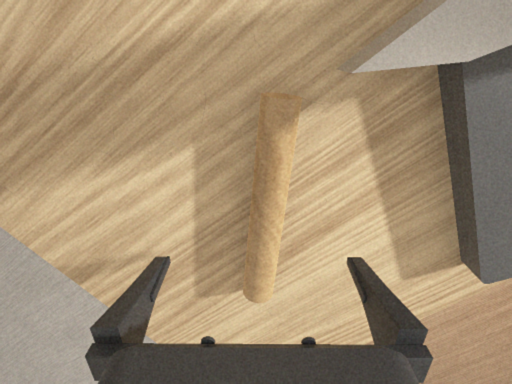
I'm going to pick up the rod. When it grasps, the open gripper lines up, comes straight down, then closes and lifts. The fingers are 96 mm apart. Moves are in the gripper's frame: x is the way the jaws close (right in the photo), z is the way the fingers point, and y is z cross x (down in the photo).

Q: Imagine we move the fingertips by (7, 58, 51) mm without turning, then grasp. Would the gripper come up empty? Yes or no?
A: No

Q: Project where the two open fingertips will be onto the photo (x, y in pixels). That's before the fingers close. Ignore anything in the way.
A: (205, 275) and (327, 276)

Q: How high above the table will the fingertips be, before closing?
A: 10 mm
